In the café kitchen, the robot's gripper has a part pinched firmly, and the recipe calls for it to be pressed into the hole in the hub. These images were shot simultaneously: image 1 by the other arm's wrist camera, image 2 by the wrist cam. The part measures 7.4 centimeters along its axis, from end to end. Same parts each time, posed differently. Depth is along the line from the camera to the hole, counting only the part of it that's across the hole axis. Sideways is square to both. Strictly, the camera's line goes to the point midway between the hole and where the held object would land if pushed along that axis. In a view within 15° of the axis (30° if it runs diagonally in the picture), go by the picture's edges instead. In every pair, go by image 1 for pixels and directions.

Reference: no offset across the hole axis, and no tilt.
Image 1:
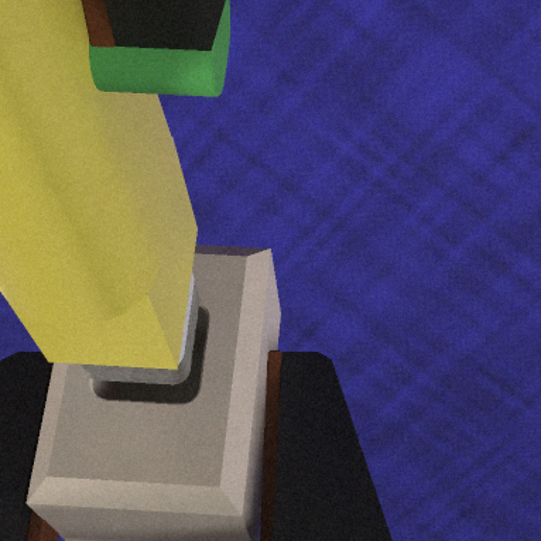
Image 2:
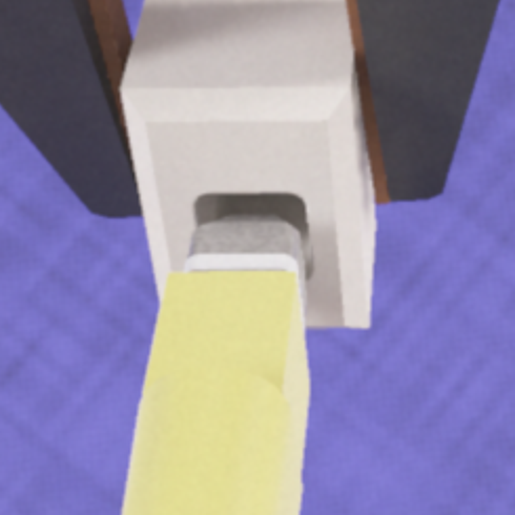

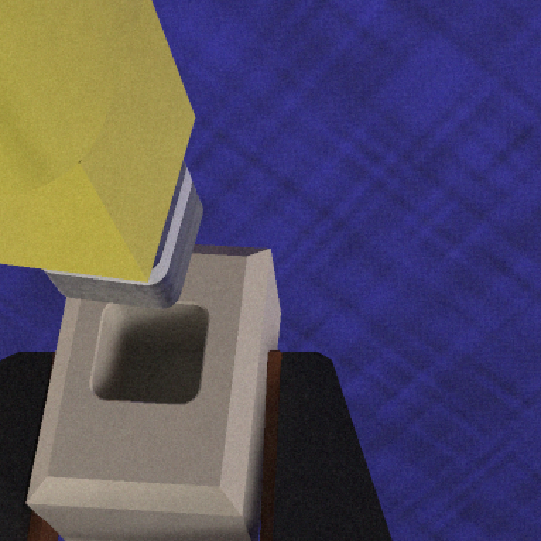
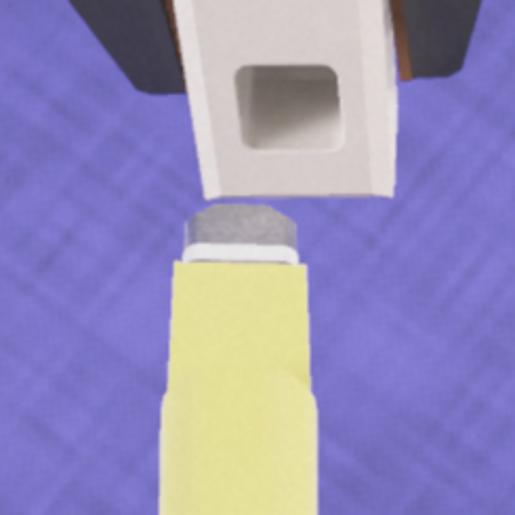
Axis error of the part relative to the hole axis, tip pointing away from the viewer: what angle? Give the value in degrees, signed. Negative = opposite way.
-3
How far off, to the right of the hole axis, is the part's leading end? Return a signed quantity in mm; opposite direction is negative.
1.8
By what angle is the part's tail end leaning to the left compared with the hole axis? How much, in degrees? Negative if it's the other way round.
4
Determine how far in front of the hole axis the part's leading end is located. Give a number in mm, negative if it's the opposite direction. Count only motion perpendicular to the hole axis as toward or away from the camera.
2.0

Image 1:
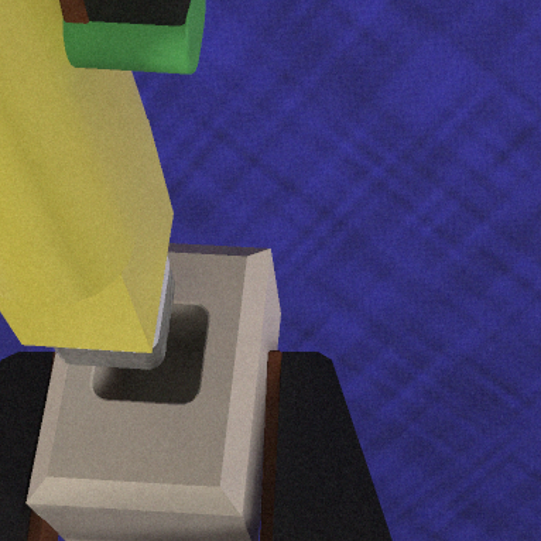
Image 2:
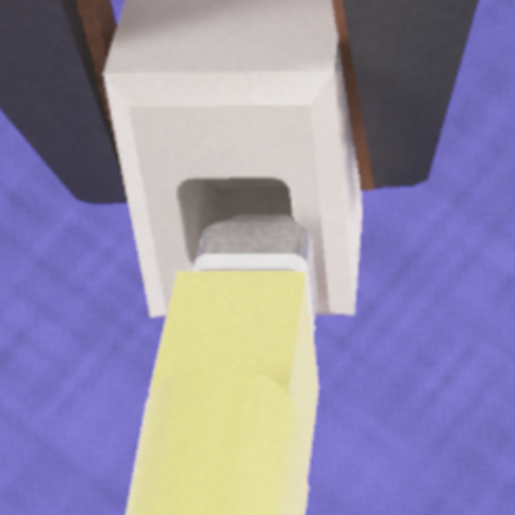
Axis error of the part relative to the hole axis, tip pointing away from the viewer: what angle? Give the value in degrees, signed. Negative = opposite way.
1
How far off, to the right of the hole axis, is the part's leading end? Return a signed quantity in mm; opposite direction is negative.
-1.3
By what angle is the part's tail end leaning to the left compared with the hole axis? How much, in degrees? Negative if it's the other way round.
-1
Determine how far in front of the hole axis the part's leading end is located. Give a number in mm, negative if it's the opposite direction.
-1.8

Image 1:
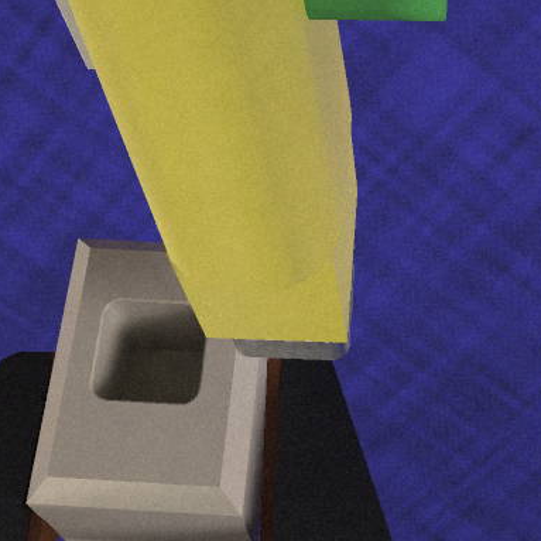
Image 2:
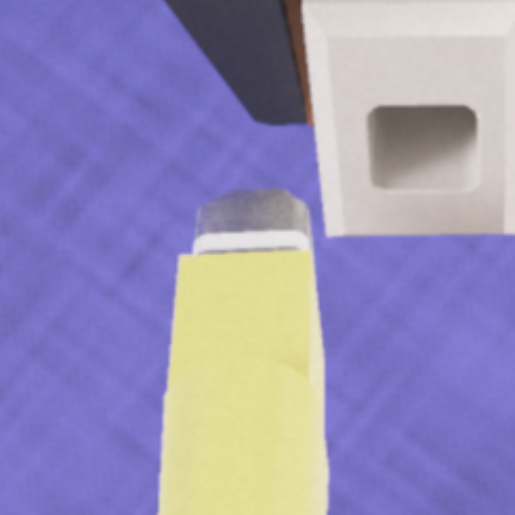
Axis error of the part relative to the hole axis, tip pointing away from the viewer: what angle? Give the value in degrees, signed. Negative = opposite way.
0
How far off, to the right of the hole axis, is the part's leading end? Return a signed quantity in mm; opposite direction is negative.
11.8
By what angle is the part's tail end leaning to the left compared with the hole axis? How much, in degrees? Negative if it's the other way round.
3
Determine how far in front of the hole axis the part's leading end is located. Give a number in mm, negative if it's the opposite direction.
4.5

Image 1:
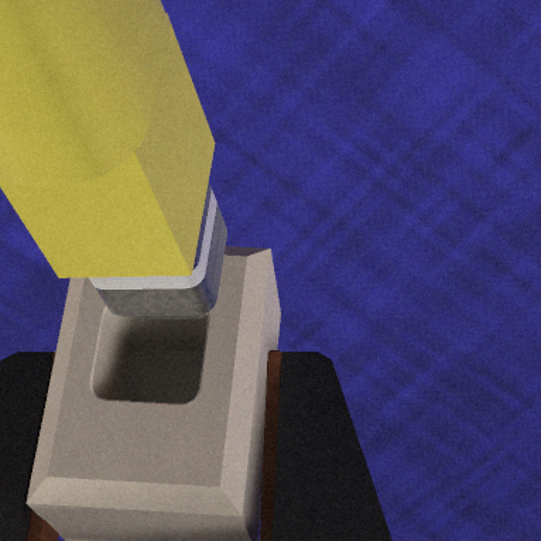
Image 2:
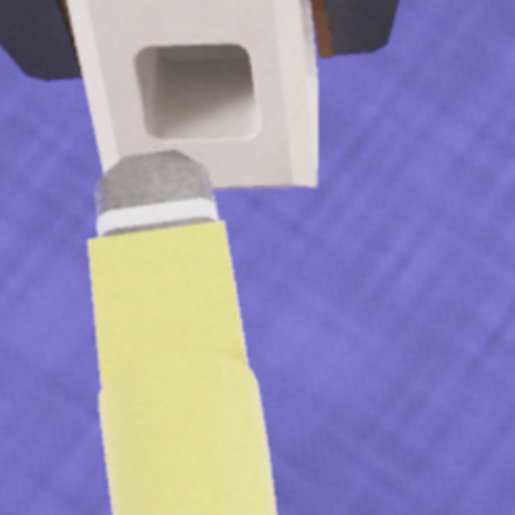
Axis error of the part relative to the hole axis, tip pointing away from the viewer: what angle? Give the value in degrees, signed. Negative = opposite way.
-10
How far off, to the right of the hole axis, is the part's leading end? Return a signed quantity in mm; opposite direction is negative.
3.8
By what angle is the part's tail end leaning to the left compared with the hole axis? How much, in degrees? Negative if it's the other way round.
4
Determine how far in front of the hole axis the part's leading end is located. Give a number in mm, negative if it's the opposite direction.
-0.5

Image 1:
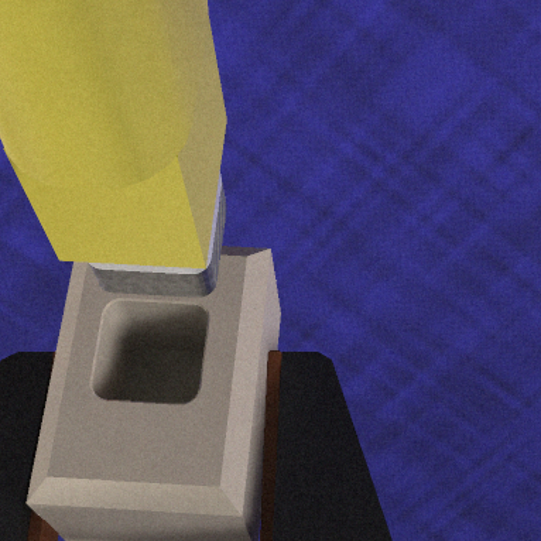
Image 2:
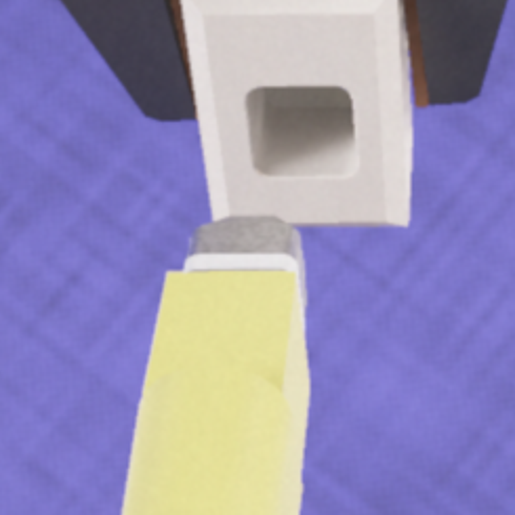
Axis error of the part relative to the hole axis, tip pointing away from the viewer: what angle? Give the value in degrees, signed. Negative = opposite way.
-1
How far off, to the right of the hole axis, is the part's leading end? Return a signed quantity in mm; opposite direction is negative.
3.8
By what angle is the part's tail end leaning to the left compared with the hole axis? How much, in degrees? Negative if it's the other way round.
-1
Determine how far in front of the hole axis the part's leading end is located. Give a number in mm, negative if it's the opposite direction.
-0.5
